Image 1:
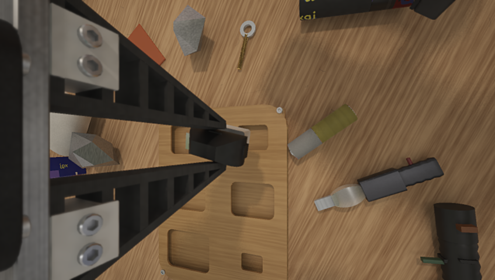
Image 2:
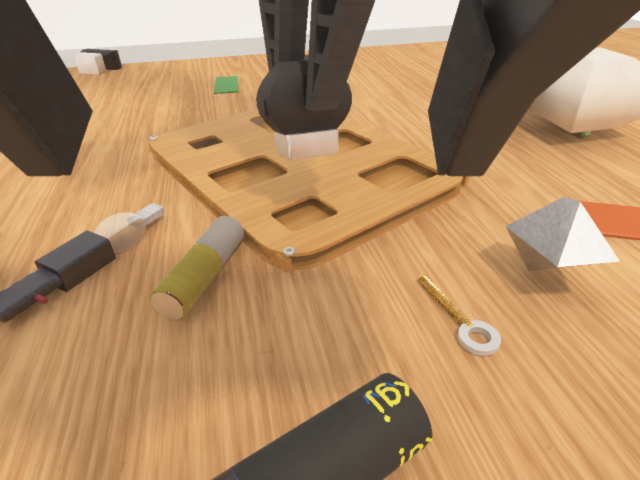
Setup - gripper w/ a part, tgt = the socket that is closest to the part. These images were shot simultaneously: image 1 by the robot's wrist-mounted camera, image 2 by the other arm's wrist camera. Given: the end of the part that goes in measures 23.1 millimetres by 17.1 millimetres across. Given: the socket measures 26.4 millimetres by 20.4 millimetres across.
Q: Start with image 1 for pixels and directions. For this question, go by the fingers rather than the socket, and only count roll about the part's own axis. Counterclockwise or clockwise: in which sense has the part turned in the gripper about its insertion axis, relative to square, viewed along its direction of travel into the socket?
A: Clockwise
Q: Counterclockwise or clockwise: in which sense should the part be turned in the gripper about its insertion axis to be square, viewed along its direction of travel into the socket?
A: Counterclockwise
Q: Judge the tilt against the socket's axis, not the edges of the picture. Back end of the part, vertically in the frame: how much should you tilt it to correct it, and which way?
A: 13°, up
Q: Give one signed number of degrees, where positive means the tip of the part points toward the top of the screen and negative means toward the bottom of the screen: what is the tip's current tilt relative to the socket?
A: 13
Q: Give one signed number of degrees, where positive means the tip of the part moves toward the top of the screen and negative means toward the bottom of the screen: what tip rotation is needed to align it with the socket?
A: -13
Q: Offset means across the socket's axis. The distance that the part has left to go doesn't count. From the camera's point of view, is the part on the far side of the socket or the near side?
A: The far side
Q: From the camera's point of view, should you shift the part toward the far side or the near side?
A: The near side
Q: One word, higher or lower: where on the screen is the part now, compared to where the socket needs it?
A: lower
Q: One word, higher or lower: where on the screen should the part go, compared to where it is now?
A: higher
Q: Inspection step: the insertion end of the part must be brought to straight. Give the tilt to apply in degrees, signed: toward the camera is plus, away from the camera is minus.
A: -5°
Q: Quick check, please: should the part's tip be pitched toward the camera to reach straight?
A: No
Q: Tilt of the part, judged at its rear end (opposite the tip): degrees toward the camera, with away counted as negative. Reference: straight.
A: -5°
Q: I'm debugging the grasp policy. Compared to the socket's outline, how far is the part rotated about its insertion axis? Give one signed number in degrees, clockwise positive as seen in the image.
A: 13°
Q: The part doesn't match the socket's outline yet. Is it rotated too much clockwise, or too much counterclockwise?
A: It's rotated too much clockwise.
